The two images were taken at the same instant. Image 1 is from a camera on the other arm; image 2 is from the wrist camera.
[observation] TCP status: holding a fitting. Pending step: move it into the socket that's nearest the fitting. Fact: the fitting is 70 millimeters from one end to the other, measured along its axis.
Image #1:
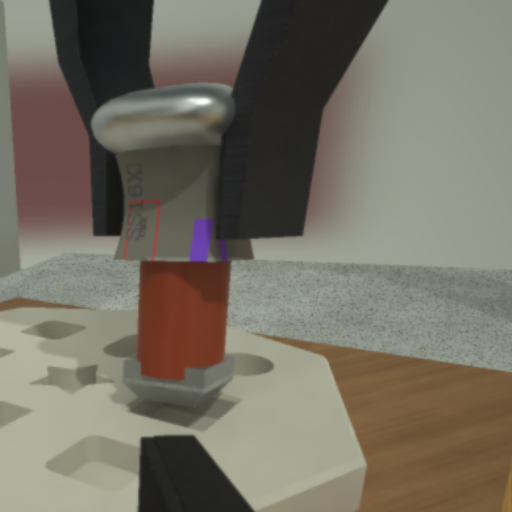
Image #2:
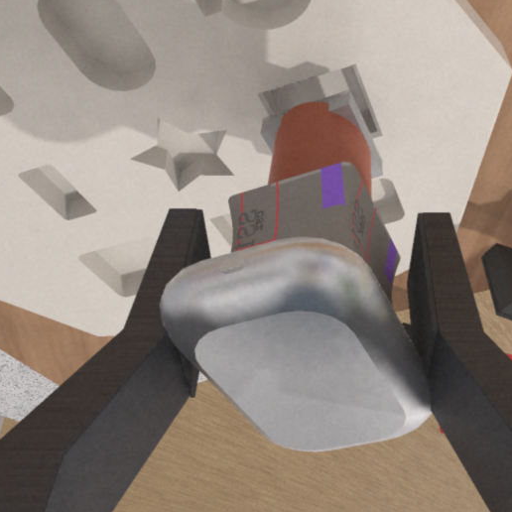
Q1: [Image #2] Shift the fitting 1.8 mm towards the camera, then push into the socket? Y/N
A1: No. Swing the fitting's tail end 5° right and 7° away from the camera, pivoting on its tip. Roll it 4° clockwise, as seen from its tail end. Then make that move, and push it straight in.

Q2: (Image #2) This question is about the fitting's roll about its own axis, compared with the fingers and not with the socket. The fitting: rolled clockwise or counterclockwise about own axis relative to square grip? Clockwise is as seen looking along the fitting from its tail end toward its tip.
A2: Counterclockwise

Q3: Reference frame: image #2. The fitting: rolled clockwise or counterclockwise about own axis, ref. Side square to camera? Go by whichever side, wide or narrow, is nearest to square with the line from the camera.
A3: Counterclockwise
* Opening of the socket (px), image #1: (181, 404)
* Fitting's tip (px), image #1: (178, 397)
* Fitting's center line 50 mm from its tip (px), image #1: (189, 195)
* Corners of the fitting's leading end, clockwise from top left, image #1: (140, 398), (164, 388), (214, 395), (193, 407)
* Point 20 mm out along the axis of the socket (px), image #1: (184, 331)
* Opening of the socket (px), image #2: (322, 115)
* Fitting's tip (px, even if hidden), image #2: (325, 128)
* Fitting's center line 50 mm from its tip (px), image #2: (313, 290)
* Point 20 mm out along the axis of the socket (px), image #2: (328, 175)
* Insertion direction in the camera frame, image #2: [-0.09, -0.74, 0.67]
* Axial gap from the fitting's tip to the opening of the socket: 2.6 mm
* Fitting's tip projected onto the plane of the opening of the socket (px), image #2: (324, 121)
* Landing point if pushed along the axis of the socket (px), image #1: (177, 406)

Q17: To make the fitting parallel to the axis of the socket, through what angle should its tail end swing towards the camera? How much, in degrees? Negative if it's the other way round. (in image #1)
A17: +9

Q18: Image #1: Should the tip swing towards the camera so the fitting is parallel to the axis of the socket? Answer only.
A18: No
